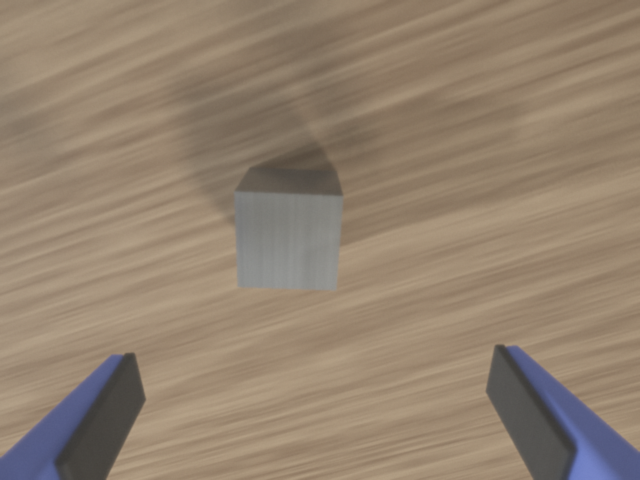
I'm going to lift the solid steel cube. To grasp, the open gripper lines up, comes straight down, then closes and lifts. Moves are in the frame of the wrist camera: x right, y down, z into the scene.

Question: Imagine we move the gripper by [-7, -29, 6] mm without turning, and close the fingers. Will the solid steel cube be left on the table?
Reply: Yes

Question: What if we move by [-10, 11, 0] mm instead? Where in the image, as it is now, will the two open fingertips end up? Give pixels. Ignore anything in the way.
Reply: [99, 423] and [447, 414]

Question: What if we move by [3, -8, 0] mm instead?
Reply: [152, 340] and [499, 333]
